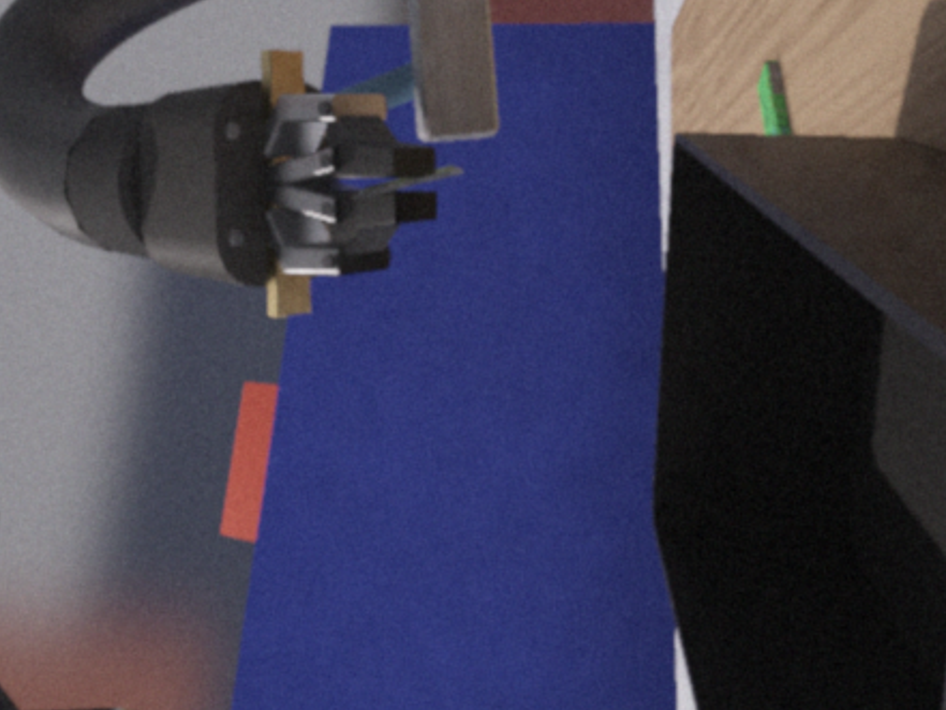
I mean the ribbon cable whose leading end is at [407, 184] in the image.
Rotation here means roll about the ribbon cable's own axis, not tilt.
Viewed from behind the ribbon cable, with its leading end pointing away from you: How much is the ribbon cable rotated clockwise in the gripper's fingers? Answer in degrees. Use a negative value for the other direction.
+12.6

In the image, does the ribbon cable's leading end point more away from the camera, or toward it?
toward

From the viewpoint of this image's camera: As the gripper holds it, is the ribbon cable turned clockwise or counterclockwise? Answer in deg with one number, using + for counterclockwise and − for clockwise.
+12.6

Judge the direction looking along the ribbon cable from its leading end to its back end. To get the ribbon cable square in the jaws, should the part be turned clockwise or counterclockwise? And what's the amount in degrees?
12.6° clockwise

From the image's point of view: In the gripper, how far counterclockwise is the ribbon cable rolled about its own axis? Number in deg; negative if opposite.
+12.6
